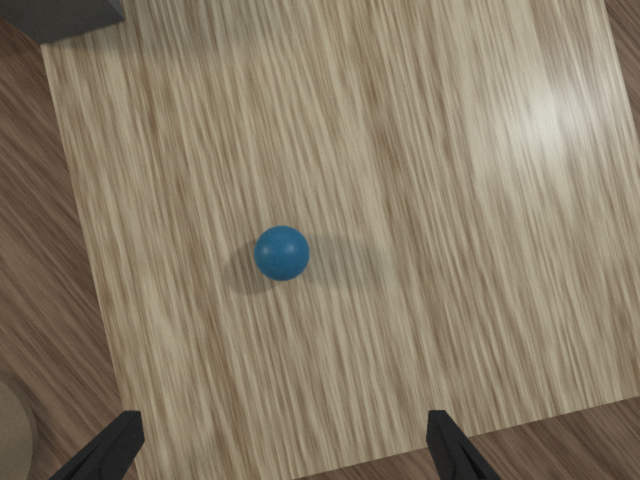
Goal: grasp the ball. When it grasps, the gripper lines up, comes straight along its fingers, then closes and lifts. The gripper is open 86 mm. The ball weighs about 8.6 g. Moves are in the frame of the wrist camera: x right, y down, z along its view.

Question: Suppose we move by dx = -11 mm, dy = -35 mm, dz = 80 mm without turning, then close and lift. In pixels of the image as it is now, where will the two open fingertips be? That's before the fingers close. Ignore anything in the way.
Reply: (199, 279) and (359, 279)

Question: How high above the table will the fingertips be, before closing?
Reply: 17 mm

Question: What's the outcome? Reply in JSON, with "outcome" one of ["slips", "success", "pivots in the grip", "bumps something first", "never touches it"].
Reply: {"outcome": "slips"}

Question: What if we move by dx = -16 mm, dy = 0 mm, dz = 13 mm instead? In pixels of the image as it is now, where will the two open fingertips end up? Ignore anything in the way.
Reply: (116, 404) and (367, 404)

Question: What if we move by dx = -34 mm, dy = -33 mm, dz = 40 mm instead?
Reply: (112, 294) and (317, 294)

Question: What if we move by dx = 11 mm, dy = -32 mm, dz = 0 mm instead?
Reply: (177, 321) and (461, 320)

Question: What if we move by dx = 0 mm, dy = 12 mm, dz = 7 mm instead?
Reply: (154, 452) and (420, 451)

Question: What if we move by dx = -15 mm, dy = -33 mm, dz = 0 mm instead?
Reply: (92, 315) and (376, 315)

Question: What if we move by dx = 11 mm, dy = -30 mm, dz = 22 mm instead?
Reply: (203, 311) and (437, 311)
